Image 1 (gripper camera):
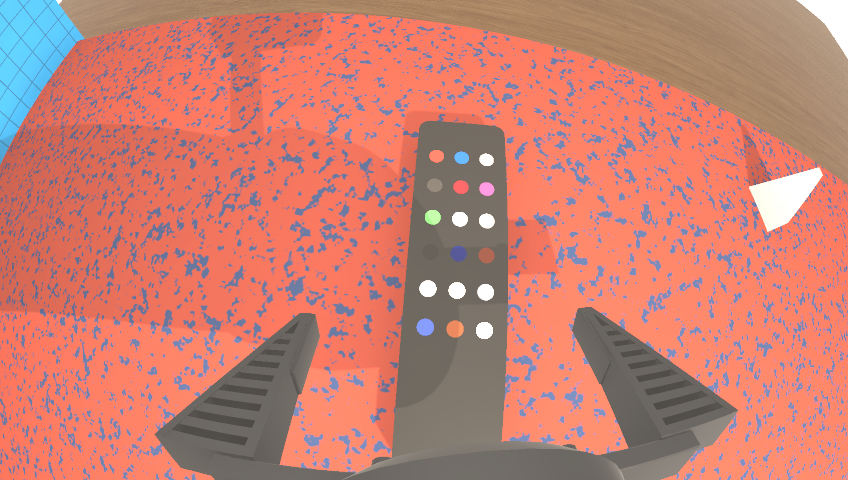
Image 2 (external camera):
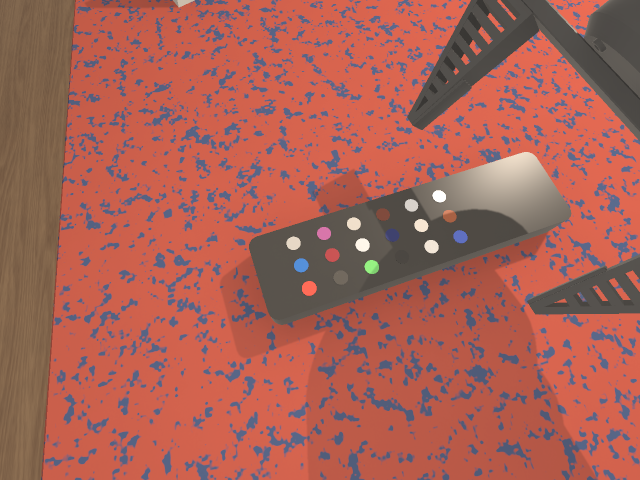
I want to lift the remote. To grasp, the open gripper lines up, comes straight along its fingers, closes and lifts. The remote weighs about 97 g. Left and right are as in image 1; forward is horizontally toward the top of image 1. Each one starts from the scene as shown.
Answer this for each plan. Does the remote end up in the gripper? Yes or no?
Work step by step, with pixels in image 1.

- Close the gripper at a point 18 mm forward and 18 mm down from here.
Open fingertips: (331, 288) and (554, 284)
Their height above the table: 18 mm
Way in: clear.
The fingers overlap it by 5 mm from their tips.
Width at the pads: 43 mm
Once gripped, the pads press on it about 5° from head-on.
Weight: about 97 g
Center of mass: (455, 285)
The pads can hold that.
Answer: Yes

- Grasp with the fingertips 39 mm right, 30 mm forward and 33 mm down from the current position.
Open fingertips: (424, 270) and (611, 265)
Their height above the table: 3 mm
Way in: a finger hits the remote at (421, 312).
Answer: No

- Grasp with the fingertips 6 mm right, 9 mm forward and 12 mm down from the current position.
Open fingertips: (340, 305) and (573, 300)
Their height above the table: 24 mm
Way in: clear.
Between the pads: nothing. They close 3 mm to the side of it.
Answer: No

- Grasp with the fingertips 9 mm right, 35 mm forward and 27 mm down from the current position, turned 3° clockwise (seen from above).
Open fingertips: (359, 251) and (563, 258)
Their height above the table: 9 mm
Way in: clear.
The fingers overlap it by 18 mm from their tips.
Width at the pads: 43 mm
Once gripped, the pads press on it head-on.
Weight: about 97 g
Center of mass: (455, 285)
The pads can hold that.
Answer: Yes

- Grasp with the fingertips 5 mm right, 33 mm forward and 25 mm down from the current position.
Open fingertips: (348, 259) and (555, 256)
Their height above the table: 10 mm
Way in: clear.
The fingers overlap it by 16 mm from their tips.
Width at the pads: 44 mm
Once gripped, the pads press on it about 5° from head-on.
Weight: about 97 g
Center of mass: (455, 285)
The pads can hold that.
Answer: Yes

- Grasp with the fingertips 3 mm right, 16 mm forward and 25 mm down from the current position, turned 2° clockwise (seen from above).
Open fingertips: (342, 290) and (556, 295)
Their height above the table: 10 mm
Way in: clear.
The fingers overlap it by 16 mm from their tips.
Width at the pads: 43 mm
Once gripped, the pads press on it head-on.
Weight: about 97 g
Center of mass: (455, 285)
The pads can hold that.
Answer: Yes
